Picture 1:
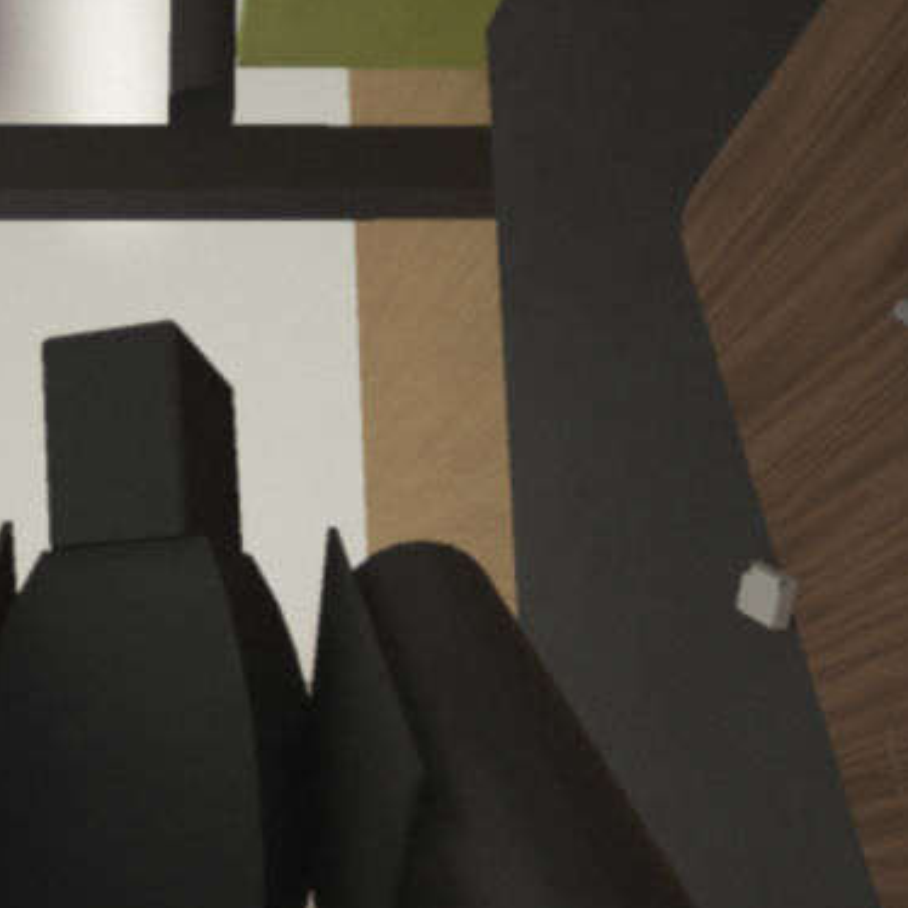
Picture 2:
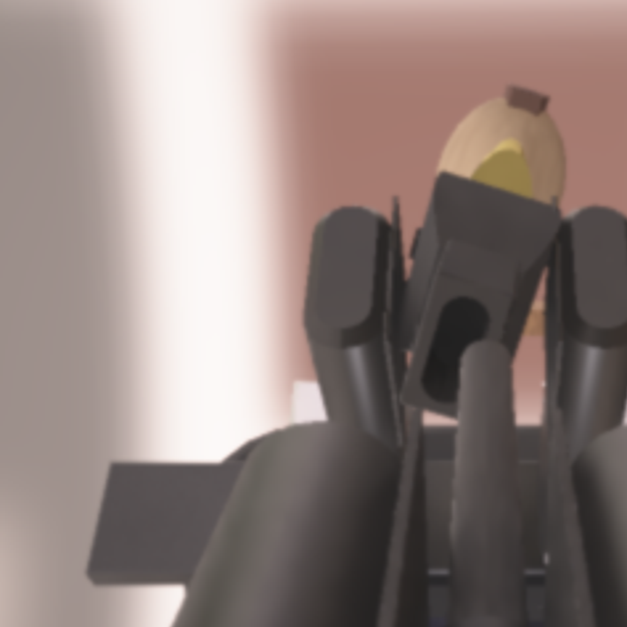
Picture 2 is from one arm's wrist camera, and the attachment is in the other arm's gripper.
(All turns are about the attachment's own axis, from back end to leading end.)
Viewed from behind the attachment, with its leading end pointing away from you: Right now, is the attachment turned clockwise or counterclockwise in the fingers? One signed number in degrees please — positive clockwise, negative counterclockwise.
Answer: -16.8

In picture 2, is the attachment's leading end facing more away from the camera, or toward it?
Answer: toward

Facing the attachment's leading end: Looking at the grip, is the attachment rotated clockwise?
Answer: yes
